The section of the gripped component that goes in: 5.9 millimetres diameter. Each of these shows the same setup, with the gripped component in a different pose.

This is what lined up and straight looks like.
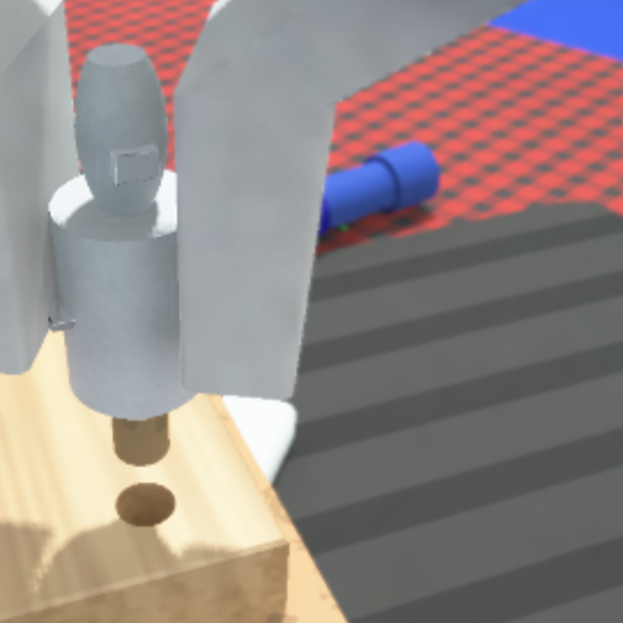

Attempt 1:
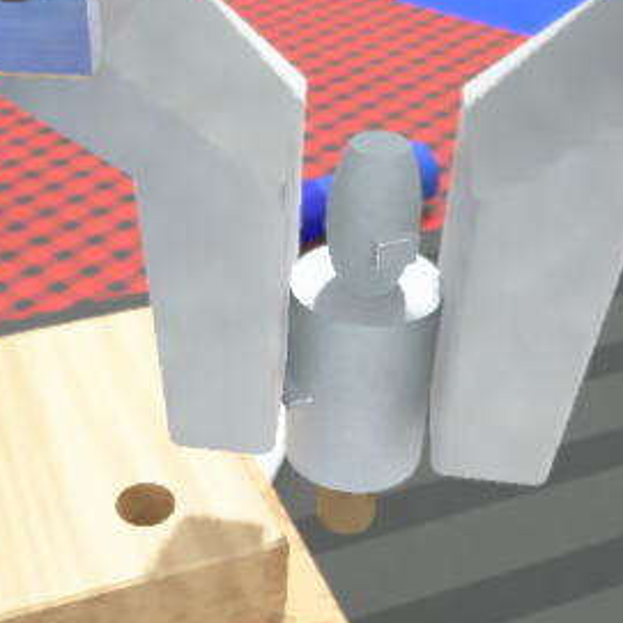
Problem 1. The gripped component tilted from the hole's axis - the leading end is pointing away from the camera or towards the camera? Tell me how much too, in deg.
0°
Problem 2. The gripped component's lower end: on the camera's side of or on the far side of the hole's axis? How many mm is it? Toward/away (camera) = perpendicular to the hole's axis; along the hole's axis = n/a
camera's side, 2.2 mm
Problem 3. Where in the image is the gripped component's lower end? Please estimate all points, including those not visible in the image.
(344, 513)
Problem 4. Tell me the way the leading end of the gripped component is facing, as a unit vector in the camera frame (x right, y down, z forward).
[0.03, 0.81, 0.58]

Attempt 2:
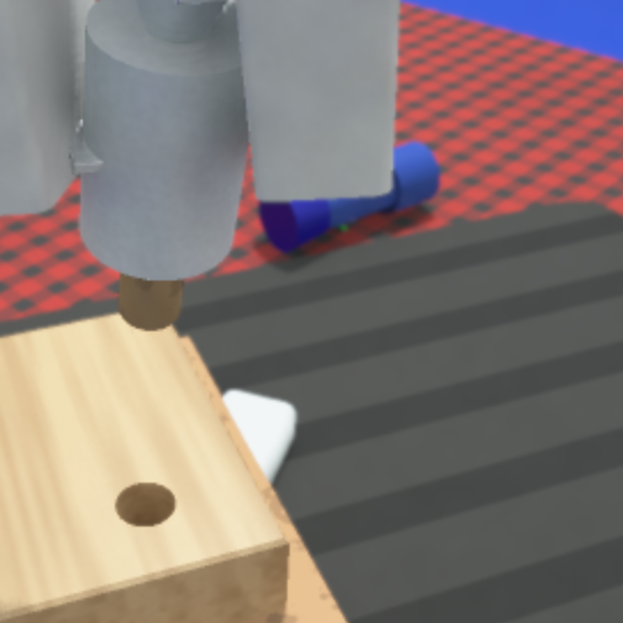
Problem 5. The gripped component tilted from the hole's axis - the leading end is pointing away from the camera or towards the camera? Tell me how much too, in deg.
away, 9°
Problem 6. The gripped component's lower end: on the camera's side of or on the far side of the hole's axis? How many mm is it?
camera's side, 0.6 mm
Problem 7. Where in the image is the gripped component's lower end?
(148, 309)
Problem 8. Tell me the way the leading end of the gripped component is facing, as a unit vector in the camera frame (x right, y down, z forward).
[-0.08, 0.71, 0.70]

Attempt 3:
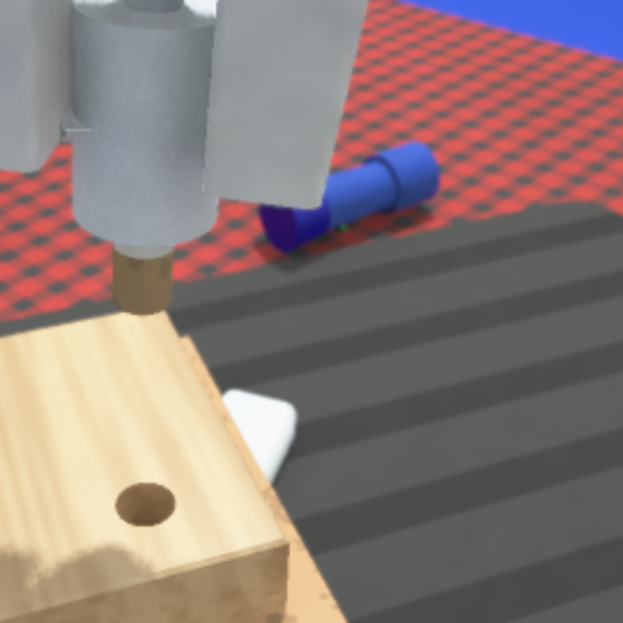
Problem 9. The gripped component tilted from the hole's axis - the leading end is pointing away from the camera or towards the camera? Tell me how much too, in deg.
towards, 2°
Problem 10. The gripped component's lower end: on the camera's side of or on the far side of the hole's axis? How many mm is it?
far side, 4.2 mm
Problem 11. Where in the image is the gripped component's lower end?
(141, 300)
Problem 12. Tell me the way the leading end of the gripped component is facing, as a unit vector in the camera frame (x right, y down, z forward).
[-0.05, 0.83, 0.55]

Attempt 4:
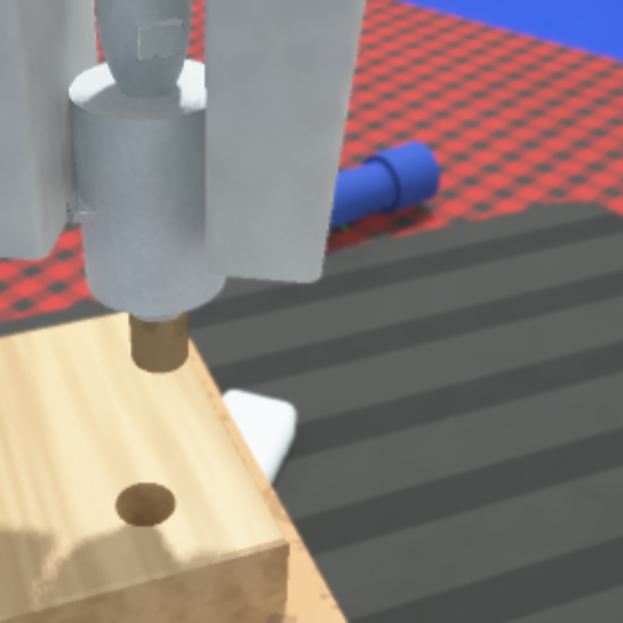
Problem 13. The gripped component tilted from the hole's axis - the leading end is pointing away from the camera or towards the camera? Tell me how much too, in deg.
0°
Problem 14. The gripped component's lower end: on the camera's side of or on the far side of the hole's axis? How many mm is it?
far side, 3.6 mm
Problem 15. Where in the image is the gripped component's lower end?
(160, 356)
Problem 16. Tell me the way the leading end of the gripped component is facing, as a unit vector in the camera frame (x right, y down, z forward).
[0.03, 0.81, 0.58]

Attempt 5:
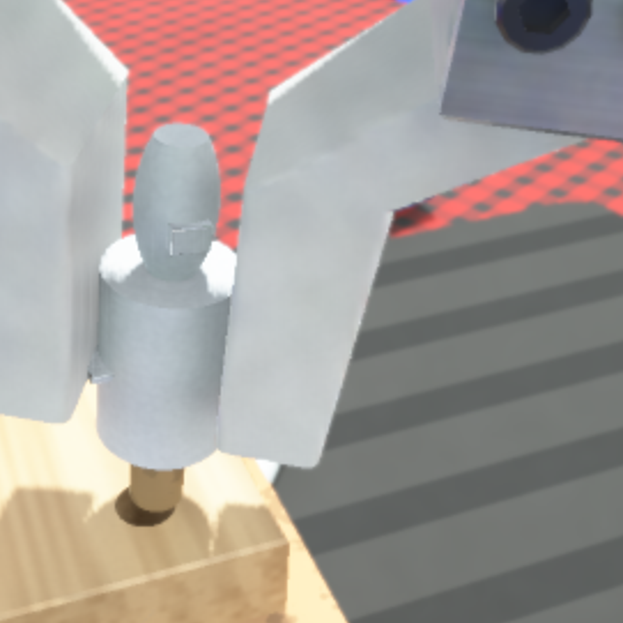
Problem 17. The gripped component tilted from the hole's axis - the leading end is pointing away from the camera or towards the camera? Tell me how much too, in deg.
0°
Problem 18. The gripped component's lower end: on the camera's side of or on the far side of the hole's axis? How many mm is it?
far side, 0.9 mm
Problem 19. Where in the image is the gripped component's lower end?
(155, 493)
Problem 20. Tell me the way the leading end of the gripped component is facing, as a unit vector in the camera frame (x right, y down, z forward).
[-0.06, 0.82, 0.57]

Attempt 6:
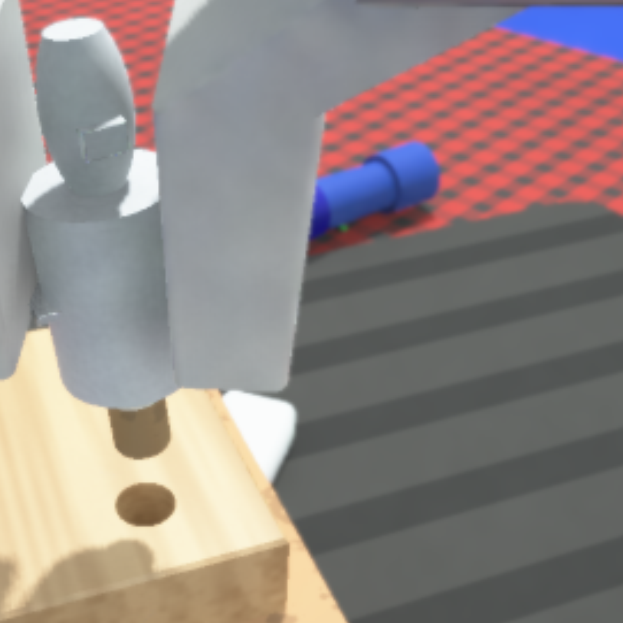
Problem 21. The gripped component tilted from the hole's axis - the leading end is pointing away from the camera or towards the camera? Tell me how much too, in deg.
towards, 1°
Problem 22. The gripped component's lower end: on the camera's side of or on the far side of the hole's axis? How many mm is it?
camera's side, 2.0 mm
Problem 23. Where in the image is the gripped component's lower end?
(142, 440)
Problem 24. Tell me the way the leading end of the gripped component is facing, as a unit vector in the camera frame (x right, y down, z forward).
[0.11, 0.82, 0.56]

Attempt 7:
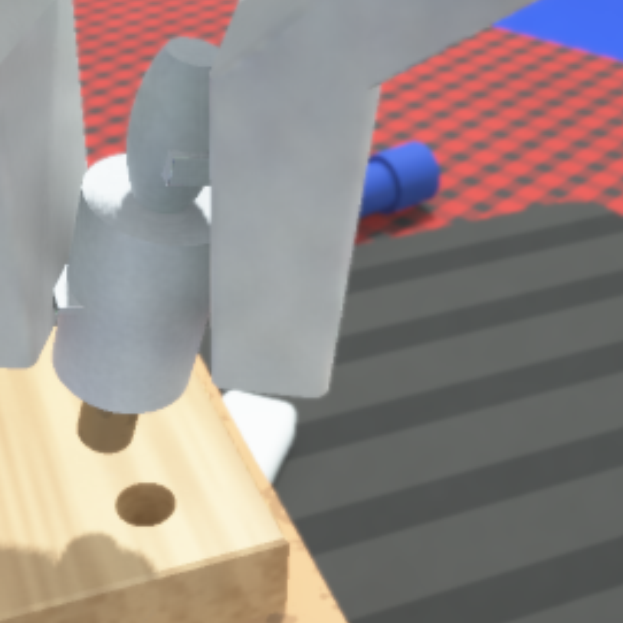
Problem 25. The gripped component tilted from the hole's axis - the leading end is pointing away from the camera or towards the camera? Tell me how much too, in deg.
away, 6°
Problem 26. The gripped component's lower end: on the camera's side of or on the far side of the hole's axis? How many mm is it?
camera's side, 0.5 mm
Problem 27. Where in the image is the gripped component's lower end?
(104, 433)
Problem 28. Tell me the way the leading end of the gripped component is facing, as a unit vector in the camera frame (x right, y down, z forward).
[-0.20, 0.75, 0.63]
